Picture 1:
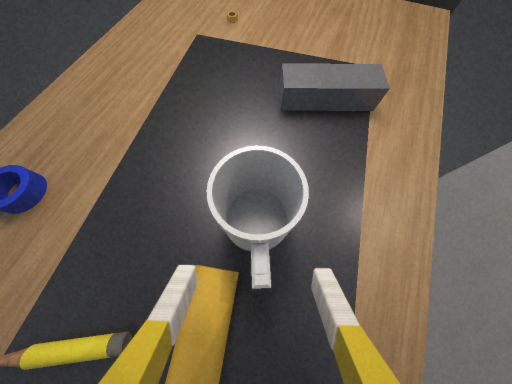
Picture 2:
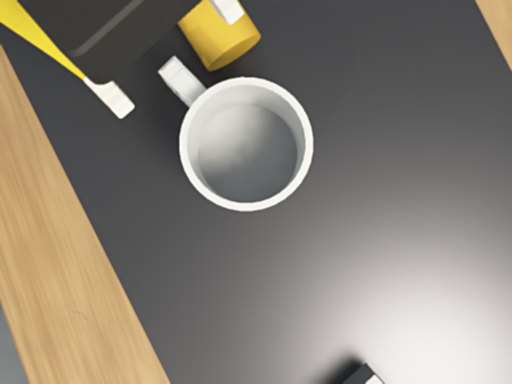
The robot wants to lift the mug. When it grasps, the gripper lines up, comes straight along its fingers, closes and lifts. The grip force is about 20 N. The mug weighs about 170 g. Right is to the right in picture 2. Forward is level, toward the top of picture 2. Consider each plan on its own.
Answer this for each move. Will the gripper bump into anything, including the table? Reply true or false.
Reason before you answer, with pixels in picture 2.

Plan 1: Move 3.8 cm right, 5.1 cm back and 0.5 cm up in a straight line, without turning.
Path of the gripper's tip: [176, 59] to [251, 159]
Height above the table: 8.6 cm to 9.1 cm
Nothing is in the way.
Answer: false

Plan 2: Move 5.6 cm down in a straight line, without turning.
Path of the gripper's tip: [176, 59] to [187, 79]
Height above the table: 8.6 cm to 3.0 cm
After 4.4 cm, a finger hits the rod at [224, 32].
Answer: true

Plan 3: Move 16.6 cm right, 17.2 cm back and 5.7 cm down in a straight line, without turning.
Path of the gripper's tip: [176, 59] to [472, 373]
Height above the table: 8.6 cm to 2.9 cm
After 3.6 cm, a finger hits the mug at [181, 154].
Answer: true
